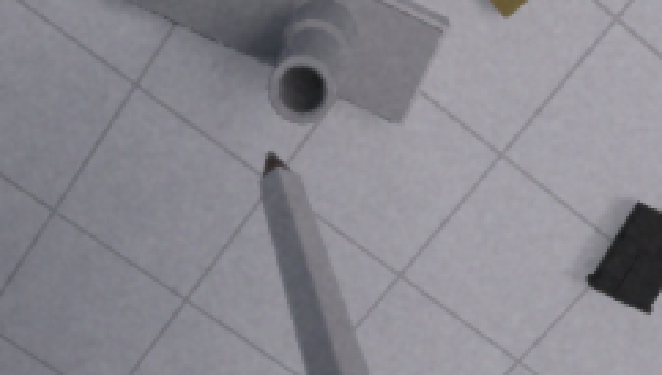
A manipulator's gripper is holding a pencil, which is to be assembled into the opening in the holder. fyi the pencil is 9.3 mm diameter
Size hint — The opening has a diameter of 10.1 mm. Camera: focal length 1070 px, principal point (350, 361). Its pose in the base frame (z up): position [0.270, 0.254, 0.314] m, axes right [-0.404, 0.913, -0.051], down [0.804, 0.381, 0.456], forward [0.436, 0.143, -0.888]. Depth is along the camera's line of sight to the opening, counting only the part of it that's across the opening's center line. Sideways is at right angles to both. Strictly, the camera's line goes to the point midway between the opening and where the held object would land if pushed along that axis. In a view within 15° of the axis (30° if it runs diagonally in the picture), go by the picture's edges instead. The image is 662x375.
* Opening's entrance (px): (301, 90)
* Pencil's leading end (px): (269, 151)
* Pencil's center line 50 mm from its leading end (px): (300, 254)
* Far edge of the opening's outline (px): (292, 111)
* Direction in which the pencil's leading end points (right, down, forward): [-0.17, -0.52, 0.84]

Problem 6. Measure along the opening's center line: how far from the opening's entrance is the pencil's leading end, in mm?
Unclear from nearly end-on: probably 4 to 29 mm. A look from the side would help.
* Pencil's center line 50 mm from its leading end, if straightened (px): (235, 235)
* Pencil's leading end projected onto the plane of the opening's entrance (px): (275, 137)

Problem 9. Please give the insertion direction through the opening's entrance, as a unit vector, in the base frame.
[0.00, 0.00, -1.00]

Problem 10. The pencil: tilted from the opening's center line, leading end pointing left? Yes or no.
Yes

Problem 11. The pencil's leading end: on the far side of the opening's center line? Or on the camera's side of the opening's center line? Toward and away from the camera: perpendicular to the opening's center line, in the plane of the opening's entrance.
Far side

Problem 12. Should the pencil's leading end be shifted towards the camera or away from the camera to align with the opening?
Towards

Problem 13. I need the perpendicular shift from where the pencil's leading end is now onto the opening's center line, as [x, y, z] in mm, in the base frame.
[-11.9, 1.1, 0.0]

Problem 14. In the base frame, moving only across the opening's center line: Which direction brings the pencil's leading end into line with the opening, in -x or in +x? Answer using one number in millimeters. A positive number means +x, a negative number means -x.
-11.9

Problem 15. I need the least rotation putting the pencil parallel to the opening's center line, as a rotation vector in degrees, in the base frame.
[13, 1, 0]
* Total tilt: 13.4°
